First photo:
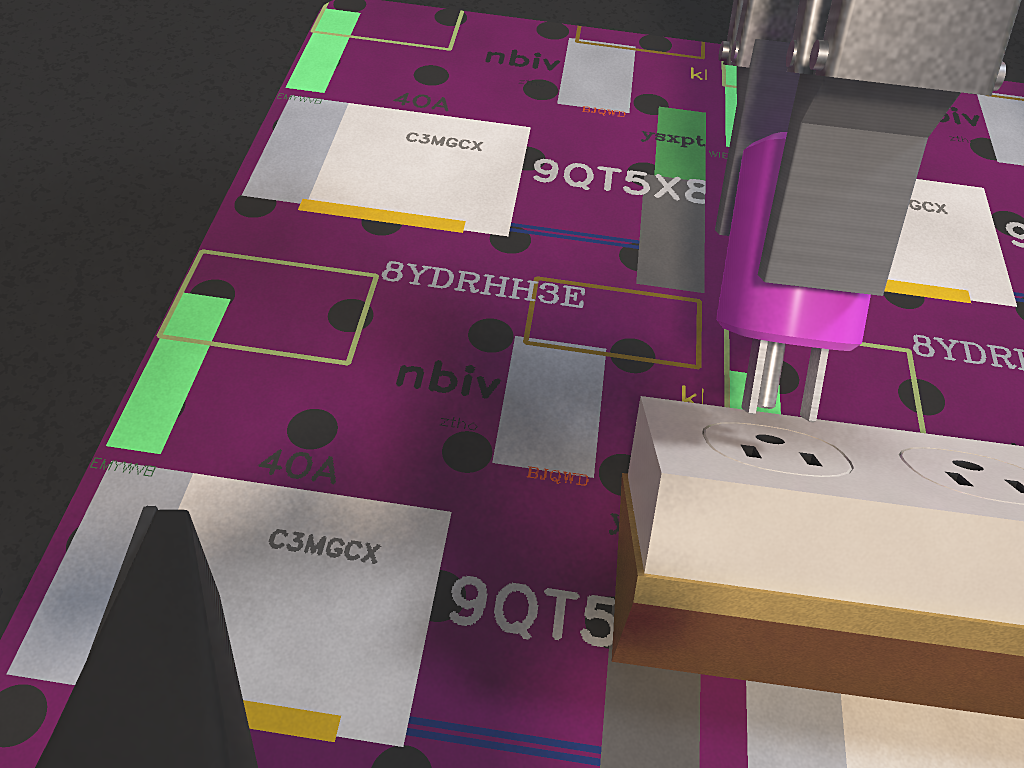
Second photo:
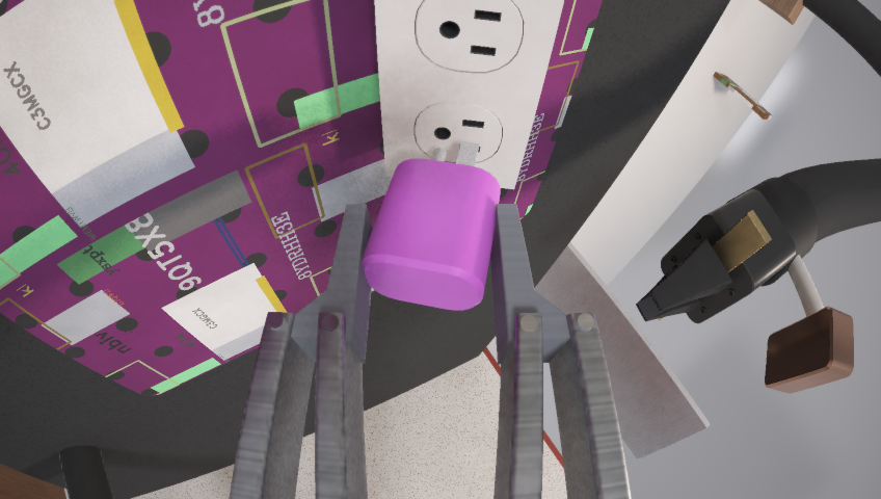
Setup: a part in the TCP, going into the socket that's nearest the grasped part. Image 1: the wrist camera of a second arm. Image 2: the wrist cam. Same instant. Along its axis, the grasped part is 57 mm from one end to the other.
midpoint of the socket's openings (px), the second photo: (457, 135)
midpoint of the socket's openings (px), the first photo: (775, 447)
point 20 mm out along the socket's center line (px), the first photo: (793, 359)
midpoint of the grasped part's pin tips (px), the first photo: (771, 411)
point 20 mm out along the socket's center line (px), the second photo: (454, 173)
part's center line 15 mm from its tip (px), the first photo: (782, 343)
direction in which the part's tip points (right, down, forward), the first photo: [-0.13, 0.98, 0.14]
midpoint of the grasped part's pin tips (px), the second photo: (455, 153)
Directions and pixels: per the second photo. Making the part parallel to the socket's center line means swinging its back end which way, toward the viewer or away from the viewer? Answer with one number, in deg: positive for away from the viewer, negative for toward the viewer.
0.2
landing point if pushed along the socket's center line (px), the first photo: (764, 445)
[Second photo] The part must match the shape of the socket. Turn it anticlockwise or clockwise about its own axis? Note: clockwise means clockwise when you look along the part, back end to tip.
clockwise
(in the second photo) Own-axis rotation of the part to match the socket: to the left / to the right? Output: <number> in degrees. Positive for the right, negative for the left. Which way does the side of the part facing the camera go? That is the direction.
2.7
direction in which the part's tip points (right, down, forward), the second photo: [0.20, -0.82, 0.53]
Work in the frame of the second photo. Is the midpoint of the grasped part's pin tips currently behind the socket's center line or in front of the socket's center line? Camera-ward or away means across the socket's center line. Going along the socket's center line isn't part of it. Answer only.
behind
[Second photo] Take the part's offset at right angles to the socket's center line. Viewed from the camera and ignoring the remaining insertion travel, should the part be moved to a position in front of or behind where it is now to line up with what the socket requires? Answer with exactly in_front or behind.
in_front
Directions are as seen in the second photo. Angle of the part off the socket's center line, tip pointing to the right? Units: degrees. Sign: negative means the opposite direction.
6.6
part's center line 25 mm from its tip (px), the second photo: (442, 204)
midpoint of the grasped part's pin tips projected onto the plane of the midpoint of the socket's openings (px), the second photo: (457, 139)
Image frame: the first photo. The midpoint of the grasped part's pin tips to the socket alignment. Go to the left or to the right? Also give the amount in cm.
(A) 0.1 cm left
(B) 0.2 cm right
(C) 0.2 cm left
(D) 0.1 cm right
B
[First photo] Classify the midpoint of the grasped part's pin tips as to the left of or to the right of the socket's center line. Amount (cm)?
0.2 cm left
